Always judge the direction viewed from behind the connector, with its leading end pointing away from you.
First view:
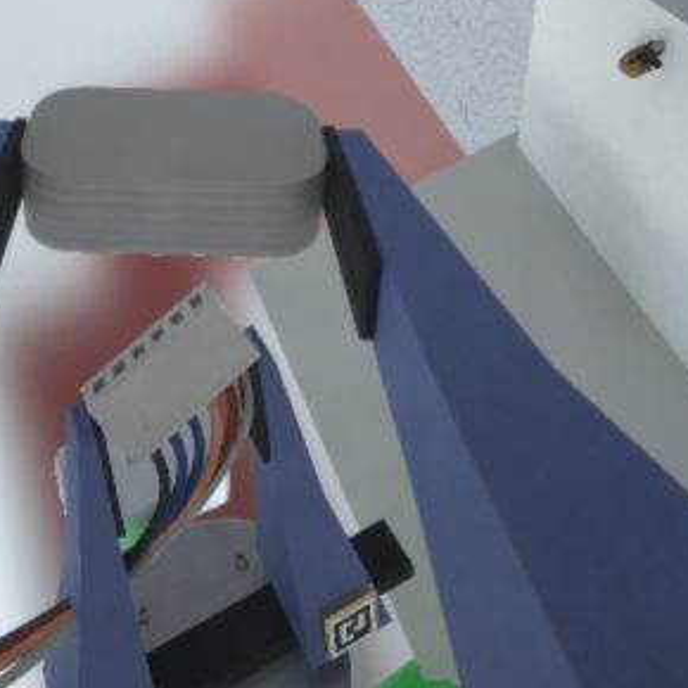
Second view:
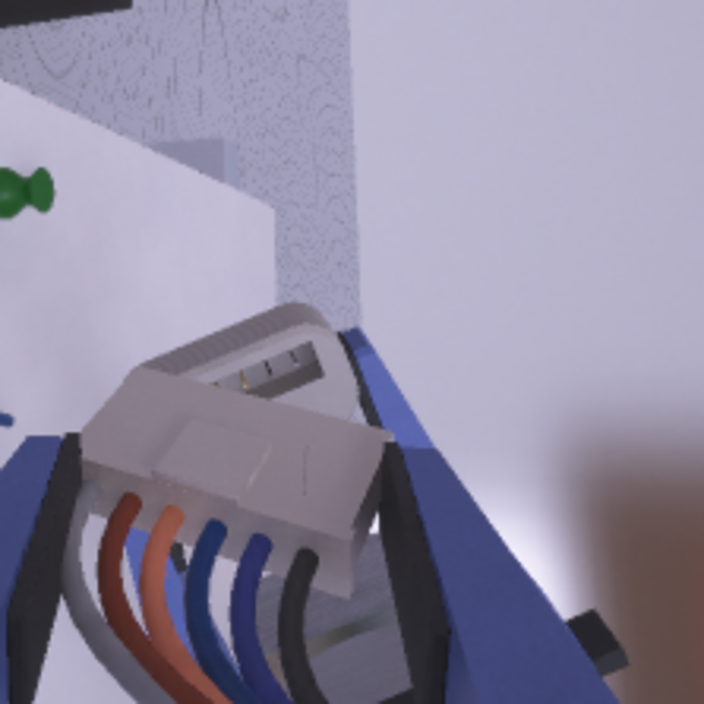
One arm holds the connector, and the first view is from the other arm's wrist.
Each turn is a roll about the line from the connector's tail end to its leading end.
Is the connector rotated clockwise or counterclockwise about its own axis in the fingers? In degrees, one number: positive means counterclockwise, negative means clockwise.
2
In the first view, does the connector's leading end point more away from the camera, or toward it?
Toward
